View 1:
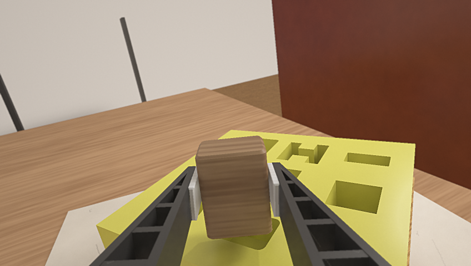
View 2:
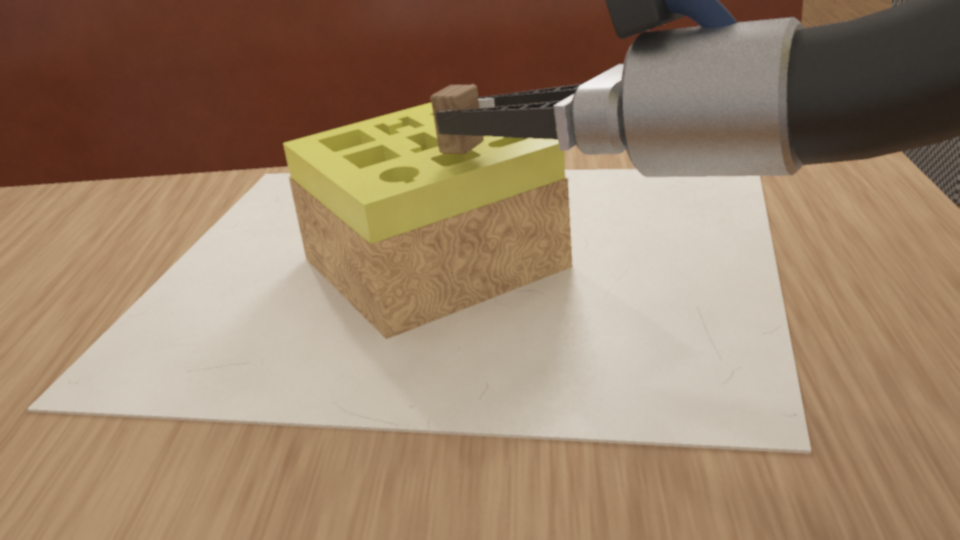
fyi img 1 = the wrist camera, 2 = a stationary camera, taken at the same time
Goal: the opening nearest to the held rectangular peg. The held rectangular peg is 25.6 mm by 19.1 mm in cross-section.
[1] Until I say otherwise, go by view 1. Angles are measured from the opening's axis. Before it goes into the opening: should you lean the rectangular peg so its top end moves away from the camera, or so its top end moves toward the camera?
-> toward
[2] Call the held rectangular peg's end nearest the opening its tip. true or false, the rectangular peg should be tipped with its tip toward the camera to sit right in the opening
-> false
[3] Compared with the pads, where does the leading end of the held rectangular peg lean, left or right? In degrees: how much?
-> 3 deg right
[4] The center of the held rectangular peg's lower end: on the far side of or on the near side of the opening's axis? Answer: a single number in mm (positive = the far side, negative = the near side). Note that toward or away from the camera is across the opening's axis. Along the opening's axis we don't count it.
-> -6.1
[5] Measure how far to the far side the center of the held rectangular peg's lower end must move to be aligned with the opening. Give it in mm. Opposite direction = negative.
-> 6.1
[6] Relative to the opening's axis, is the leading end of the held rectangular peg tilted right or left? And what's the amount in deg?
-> 3 deg left
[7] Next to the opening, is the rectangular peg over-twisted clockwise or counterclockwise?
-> counterclockwise
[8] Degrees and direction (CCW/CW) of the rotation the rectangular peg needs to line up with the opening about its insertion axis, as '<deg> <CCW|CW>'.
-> 32 CW
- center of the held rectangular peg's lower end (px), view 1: [239, 223]
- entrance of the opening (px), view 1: [245, 227]
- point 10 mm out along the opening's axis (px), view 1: [242, 208]
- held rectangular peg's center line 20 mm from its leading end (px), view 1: [234, 180]
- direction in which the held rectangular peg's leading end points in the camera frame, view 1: [0.10, 0.95, 0.30]
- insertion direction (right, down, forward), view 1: [0.14, 0.92, 0.35]
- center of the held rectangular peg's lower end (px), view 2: [461, 147]
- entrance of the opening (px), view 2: [455, 156]
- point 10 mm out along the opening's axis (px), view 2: [453, 141]
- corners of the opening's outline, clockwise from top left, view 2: [428, 158], [466, 146], [482, 155], [444, 167]
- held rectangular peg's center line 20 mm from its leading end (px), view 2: [457, 114]
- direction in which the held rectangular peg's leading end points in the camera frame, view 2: [0.13, 0.90, 0.42]
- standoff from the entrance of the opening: 7.3 mm
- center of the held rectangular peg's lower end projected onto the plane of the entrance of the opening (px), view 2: [463, 158]
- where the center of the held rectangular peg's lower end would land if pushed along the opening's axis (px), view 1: [241, 237]
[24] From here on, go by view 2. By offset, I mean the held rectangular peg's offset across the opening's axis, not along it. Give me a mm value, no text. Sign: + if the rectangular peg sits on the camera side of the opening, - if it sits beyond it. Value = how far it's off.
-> 4.7
